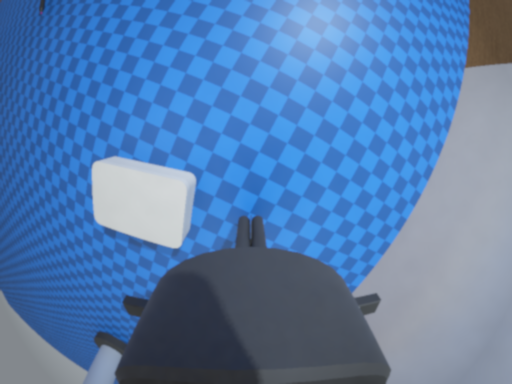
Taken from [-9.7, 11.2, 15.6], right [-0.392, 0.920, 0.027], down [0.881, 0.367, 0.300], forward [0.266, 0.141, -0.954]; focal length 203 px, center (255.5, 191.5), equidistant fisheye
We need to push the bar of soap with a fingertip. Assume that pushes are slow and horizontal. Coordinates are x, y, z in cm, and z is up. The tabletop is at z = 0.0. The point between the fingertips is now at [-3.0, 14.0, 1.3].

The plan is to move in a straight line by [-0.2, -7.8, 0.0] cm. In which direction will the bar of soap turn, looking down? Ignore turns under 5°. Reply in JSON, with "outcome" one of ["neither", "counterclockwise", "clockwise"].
{"outcome": "counterclockwise"}

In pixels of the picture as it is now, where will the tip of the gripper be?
[160, 187]

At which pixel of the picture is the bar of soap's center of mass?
[140, 199]

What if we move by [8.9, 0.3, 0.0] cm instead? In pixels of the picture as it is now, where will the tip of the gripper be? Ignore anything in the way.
[219, 297]
